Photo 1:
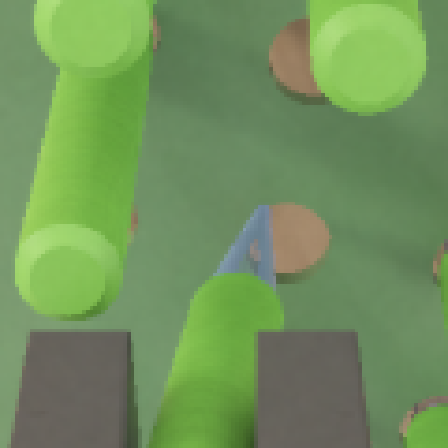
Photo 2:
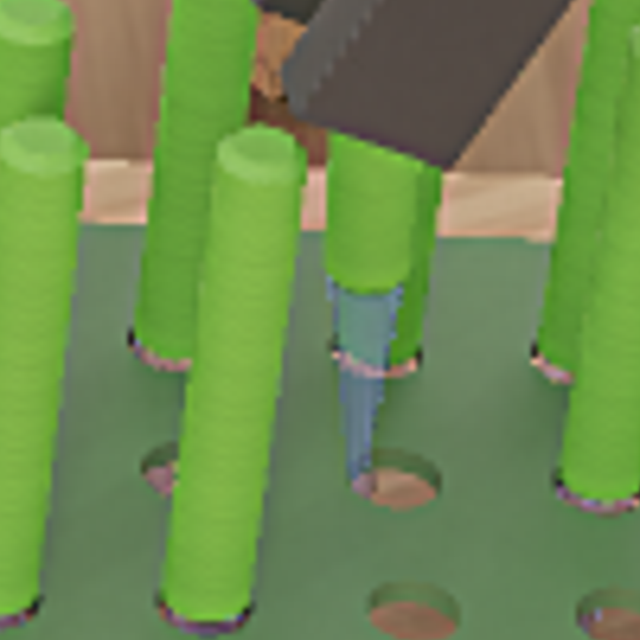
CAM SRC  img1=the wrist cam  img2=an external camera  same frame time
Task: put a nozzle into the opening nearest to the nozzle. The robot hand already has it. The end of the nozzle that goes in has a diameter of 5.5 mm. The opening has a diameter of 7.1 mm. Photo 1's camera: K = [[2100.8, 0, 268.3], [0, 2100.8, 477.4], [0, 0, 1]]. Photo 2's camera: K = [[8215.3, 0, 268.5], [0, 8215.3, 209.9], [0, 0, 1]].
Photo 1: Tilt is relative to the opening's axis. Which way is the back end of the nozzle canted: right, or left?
It's canted left.

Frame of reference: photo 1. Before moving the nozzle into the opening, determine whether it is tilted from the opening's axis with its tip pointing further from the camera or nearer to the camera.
further

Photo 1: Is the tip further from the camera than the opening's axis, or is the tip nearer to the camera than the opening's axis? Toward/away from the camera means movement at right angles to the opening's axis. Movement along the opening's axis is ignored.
nearer

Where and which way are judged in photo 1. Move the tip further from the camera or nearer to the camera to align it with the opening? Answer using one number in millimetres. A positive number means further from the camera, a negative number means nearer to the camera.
4
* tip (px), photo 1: (263, 211)
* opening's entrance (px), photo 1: (286, 244)
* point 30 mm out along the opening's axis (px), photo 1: (289, 435)
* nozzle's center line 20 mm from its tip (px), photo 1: (239, 305)
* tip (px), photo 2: (355, 478)
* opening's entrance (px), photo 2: (394, 477)
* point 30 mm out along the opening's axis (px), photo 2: (442, 154)
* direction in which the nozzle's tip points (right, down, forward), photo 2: [-0.03, 0.74, 0.67]
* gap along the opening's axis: 2 mm
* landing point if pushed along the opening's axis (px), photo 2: (352, 496)
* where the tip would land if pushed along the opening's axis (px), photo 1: (263, 202)
